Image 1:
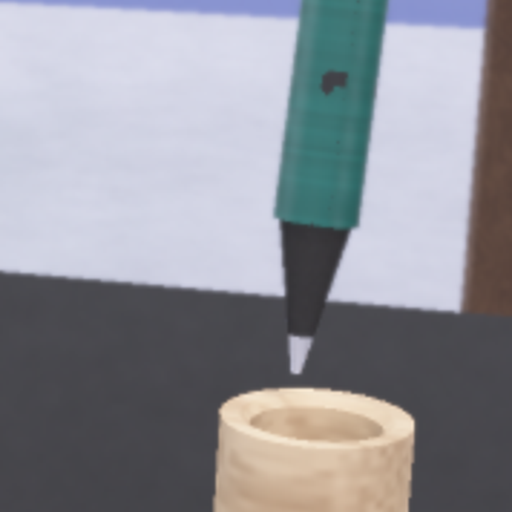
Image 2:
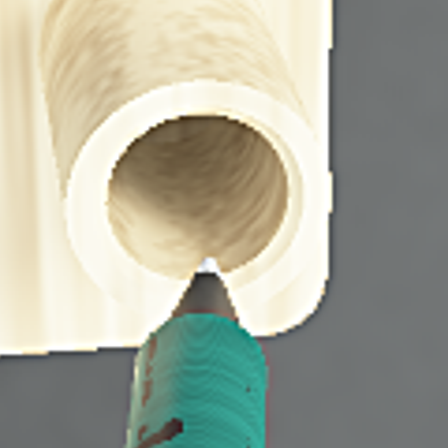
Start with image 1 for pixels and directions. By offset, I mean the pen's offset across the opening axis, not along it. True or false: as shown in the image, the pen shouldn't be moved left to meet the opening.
True

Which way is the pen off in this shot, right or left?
It's off to the left.

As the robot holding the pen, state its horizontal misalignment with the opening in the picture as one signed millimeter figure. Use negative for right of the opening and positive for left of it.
+2.8 mm

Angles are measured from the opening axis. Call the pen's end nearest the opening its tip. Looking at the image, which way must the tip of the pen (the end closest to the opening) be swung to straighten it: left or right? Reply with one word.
right

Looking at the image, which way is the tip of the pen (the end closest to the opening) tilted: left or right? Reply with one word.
left

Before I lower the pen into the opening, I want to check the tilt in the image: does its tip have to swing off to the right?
Yes

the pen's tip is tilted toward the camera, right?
yes

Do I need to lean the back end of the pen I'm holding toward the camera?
Yes.

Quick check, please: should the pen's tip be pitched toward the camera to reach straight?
No

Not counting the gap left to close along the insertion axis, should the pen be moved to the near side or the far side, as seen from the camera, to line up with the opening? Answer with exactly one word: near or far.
near

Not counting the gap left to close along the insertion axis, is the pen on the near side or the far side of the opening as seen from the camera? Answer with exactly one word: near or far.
far
